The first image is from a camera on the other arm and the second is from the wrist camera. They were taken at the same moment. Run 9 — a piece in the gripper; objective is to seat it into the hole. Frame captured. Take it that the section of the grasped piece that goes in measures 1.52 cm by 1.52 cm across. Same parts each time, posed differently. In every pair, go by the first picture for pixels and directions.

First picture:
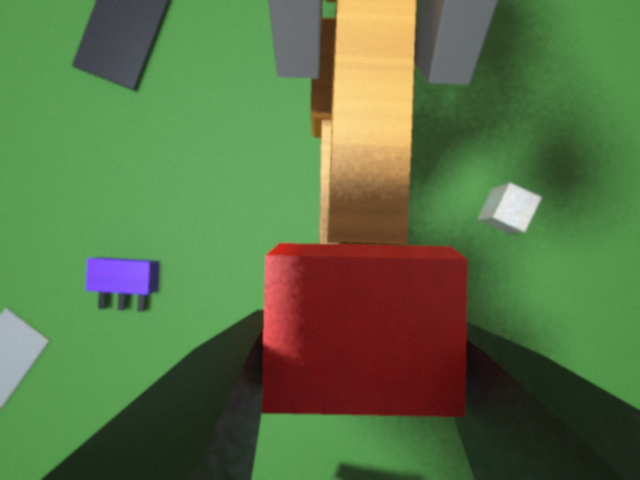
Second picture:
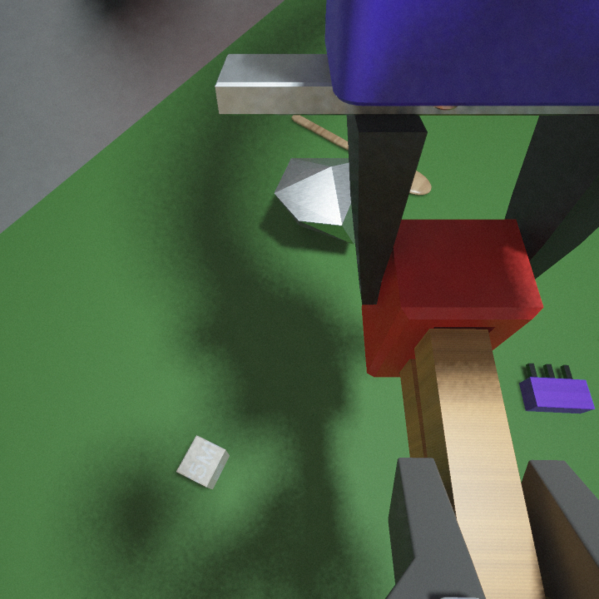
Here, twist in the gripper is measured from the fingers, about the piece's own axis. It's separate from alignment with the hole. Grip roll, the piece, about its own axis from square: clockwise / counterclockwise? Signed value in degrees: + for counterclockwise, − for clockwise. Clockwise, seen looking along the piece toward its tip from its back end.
0.0
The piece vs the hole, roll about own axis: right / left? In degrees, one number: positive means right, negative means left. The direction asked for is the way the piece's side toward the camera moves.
-0.2
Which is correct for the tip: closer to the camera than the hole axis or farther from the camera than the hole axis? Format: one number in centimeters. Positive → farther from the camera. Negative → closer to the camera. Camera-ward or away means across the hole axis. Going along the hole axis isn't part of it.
0.03
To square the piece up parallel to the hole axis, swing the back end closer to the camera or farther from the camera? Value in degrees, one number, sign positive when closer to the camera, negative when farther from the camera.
0.3
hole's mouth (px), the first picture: x=356, y=244
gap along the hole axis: 0.03 cm

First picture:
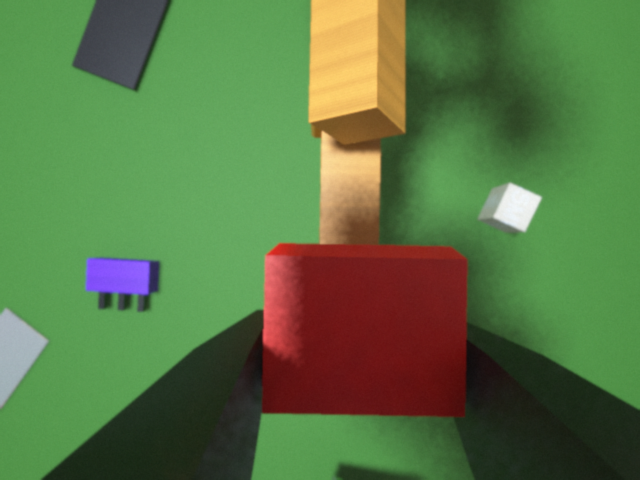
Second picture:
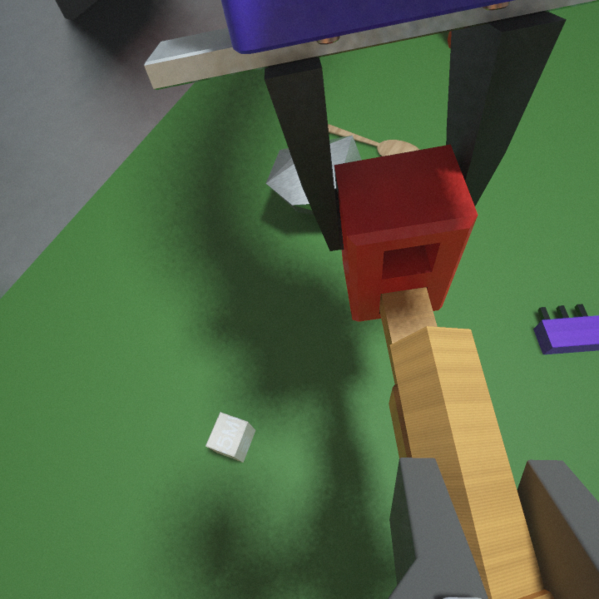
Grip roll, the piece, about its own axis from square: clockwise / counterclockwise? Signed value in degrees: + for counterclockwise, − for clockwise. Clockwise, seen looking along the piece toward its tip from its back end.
-24.4
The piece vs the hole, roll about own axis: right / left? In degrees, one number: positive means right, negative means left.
-32.4
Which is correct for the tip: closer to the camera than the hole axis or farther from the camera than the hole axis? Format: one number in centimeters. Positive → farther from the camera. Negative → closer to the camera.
-0.01
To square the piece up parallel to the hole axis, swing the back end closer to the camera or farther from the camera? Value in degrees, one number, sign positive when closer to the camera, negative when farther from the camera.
5.0
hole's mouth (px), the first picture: x=356, y=244
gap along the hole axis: 2.48 cm

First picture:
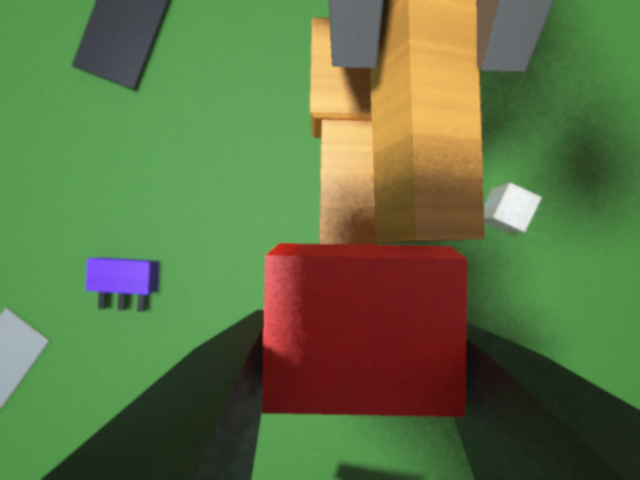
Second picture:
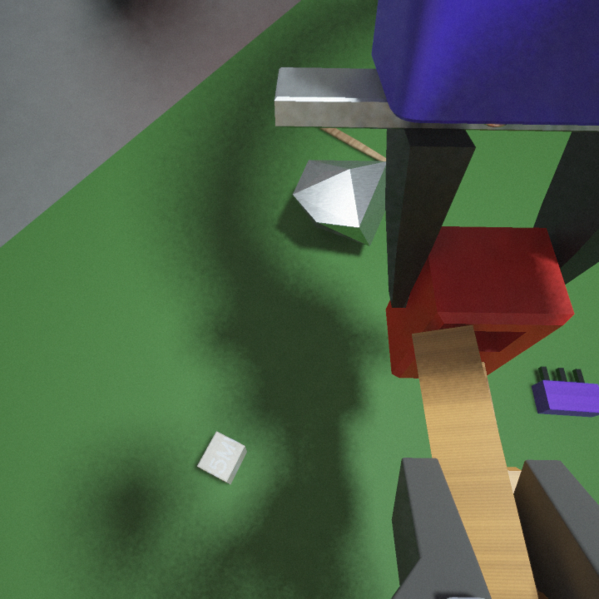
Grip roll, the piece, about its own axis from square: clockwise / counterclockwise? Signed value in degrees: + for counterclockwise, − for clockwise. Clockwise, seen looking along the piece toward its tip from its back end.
19.4
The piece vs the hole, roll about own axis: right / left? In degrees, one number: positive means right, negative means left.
19.5
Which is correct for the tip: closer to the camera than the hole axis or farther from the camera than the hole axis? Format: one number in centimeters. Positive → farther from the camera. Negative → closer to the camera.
-0.19
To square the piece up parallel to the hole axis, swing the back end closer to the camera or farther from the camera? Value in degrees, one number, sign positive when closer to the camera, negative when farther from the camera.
0.3
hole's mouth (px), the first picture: x=356, y=244
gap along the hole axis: 0.10 cm

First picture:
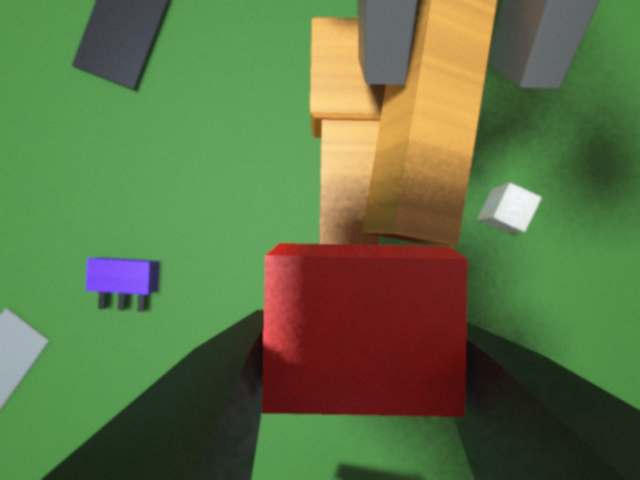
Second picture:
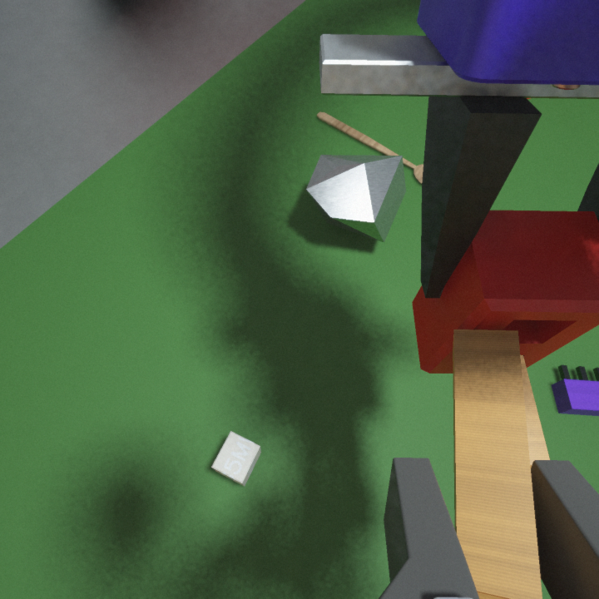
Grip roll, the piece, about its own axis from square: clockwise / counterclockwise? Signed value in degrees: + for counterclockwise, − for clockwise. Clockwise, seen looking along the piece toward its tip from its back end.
17.9
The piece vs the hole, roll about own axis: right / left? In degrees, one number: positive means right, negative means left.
17.9
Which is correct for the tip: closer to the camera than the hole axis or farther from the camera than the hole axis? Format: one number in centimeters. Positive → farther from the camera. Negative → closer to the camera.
0.50
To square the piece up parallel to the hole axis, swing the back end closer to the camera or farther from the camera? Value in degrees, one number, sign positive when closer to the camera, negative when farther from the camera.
2.1
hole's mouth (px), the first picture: x=356, y=244
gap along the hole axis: 0.15 cm

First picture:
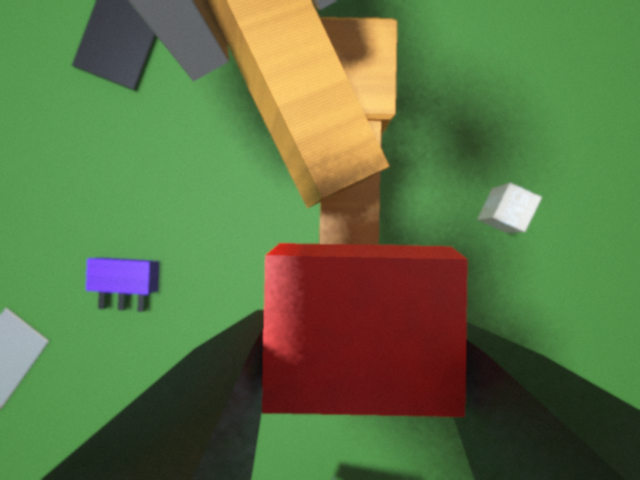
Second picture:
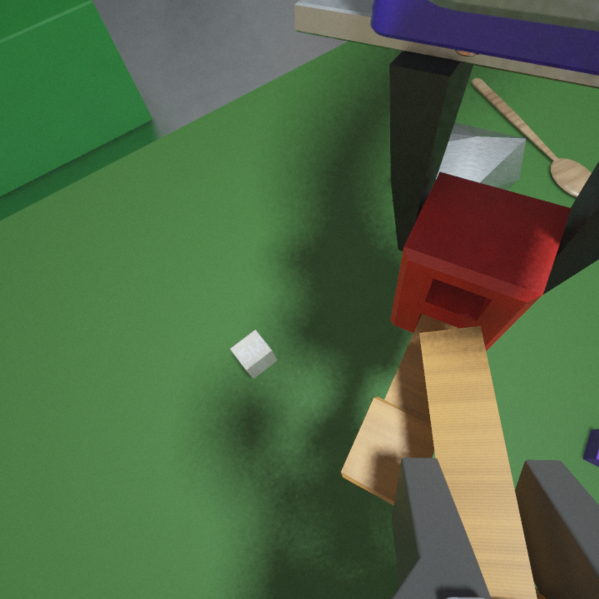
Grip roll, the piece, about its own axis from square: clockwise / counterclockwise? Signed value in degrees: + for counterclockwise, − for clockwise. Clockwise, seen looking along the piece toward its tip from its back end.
20.7
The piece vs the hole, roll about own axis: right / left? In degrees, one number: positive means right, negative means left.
13.0
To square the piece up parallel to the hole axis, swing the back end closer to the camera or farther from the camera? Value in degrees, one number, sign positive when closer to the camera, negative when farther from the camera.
-5.8
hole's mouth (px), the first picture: x=356, y=244
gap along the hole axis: 1.18 cm

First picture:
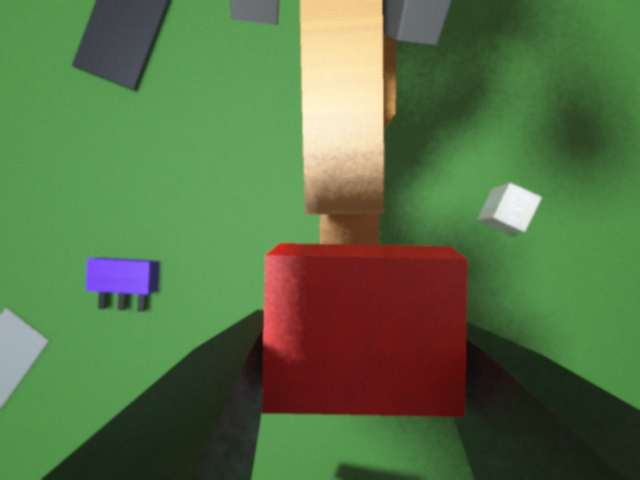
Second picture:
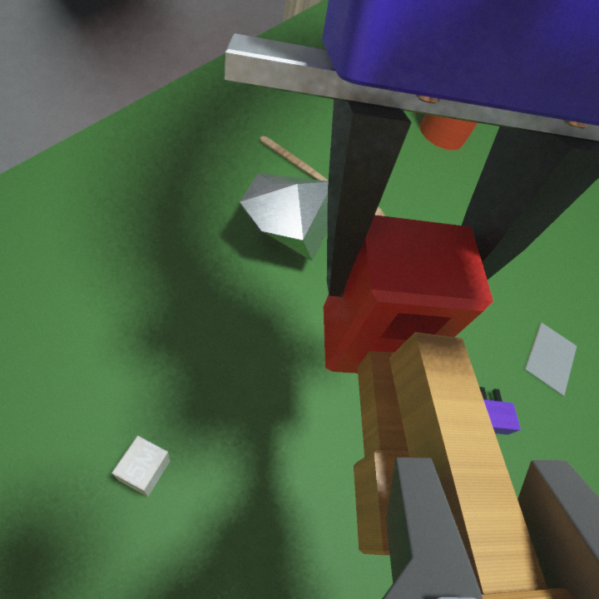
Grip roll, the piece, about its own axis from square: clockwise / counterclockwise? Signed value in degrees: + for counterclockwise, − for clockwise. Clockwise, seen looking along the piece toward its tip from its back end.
-16.6
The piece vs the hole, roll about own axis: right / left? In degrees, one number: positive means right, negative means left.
-7.6
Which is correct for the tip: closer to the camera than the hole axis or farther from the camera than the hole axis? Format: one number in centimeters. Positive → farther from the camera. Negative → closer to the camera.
-0.03
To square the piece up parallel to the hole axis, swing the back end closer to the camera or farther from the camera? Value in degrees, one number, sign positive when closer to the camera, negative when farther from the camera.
-5.0
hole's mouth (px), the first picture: x=356, y=244
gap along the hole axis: 0.65 cm
